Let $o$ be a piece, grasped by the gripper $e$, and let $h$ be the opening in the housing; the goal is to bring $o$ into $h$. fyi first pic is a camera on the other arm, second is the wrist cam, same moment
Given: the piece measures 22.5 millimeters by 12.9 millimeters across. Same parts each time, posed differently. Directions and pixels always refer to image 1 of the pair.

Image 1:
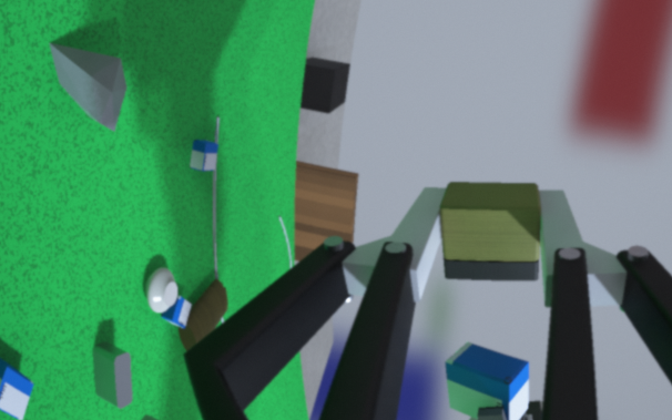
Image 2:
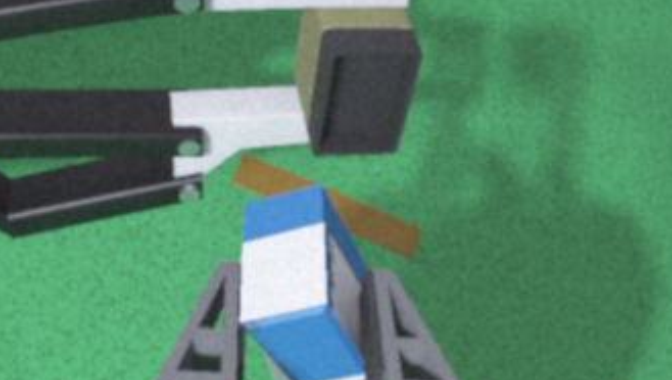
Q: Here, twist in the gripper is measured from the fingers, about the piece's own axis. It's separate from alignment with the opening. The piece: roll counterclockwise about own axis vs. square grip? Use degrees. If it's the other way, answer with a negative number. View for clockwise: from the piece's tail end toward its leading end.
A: 28

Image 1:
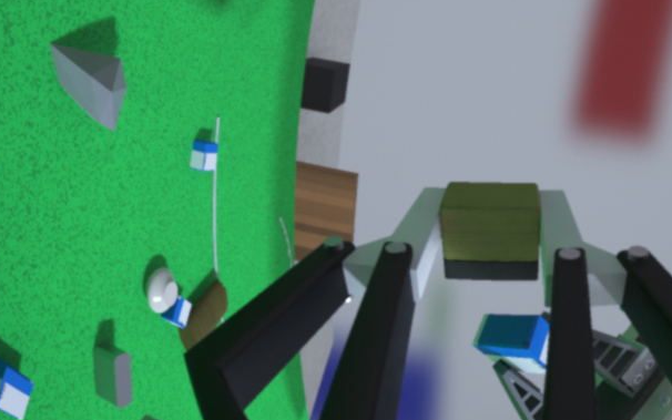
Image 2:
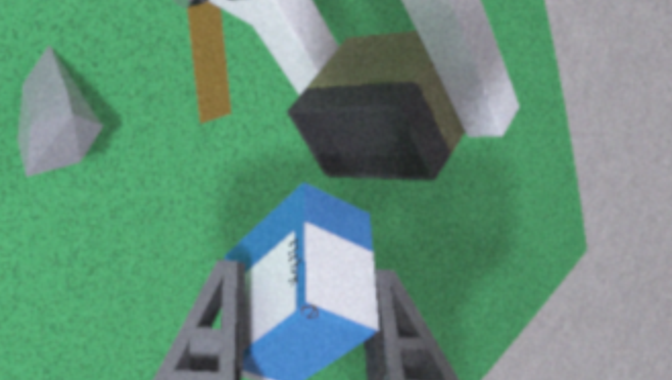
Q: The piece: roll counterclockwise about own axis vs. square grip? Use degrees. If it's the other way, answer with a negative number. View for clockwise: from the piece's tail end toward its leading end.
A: -30

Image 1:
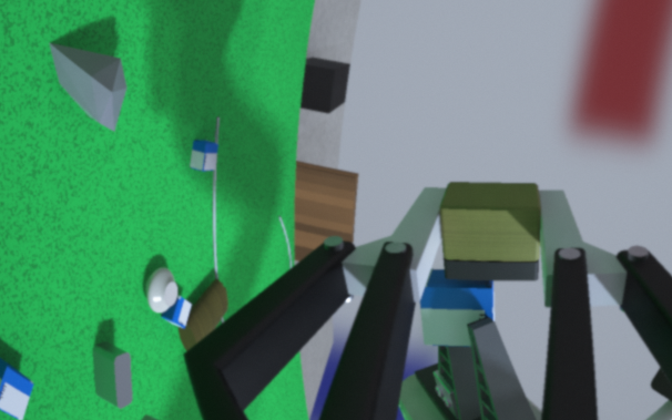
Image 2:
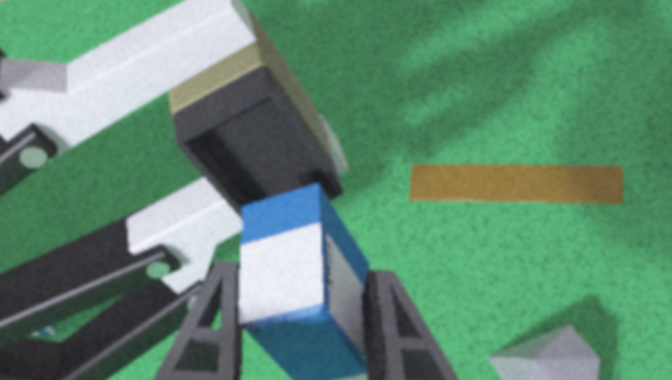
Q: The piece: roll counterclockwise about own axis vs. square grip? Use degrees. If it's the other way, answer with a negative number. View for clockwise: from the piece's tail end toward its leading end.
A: 30

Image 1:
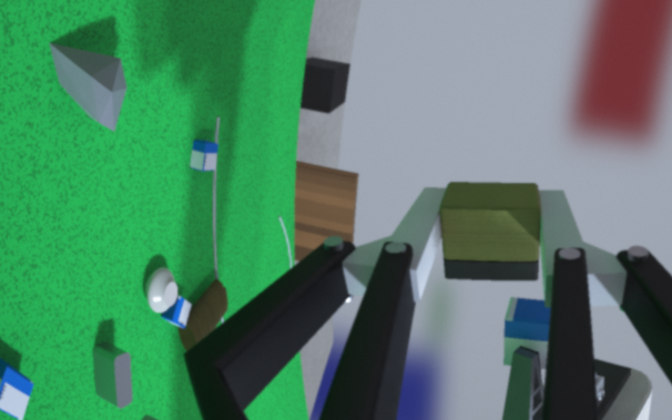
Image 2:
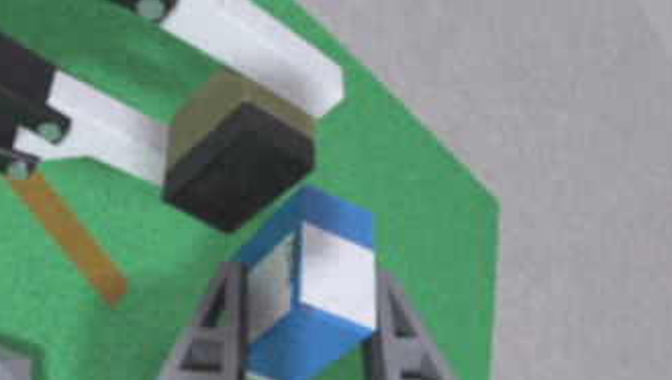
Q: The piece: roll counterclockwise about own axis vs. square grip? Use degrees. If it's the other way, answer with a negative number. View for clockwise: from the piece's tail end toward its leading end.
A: -27

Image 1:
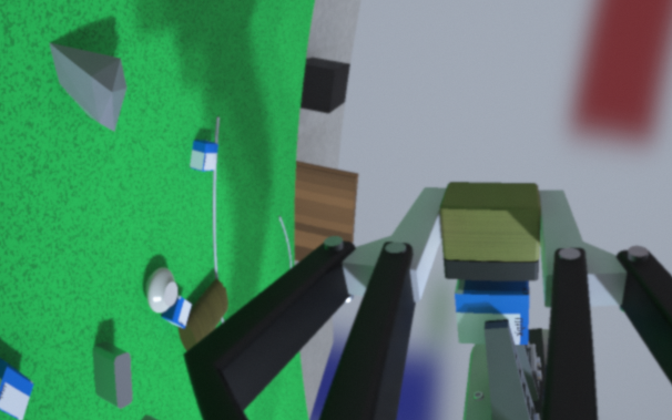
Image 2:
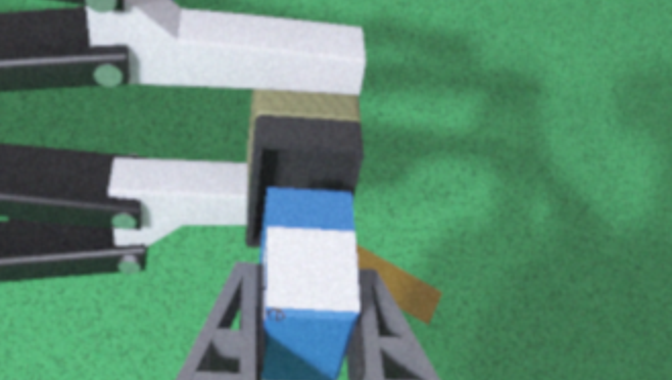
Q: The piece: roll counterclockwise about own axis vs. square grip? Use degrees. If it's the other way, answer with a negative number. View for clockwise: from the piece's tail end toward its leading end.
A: 0

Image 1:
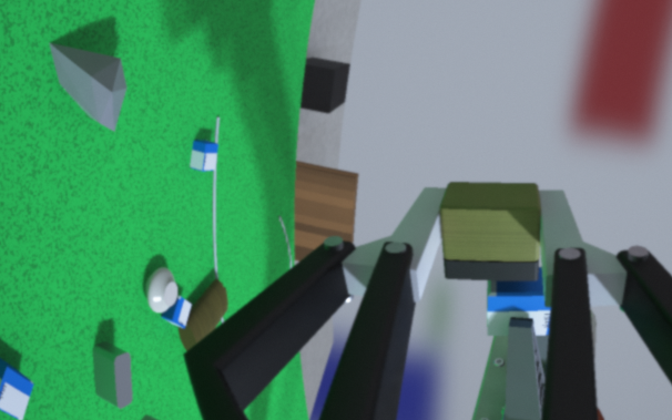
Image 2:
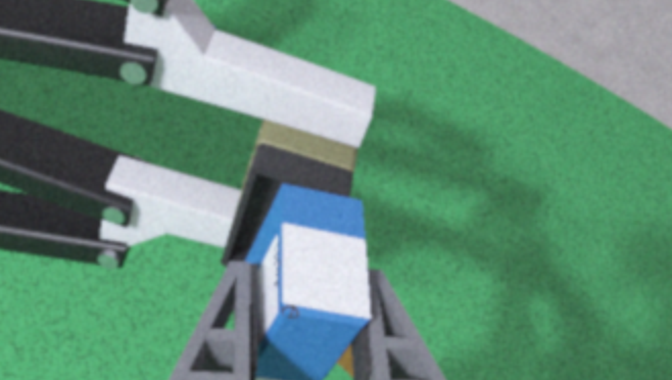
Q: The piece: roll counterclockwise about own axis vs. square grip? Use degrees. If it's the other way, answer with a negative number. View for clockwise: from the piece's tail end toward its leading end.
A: -13
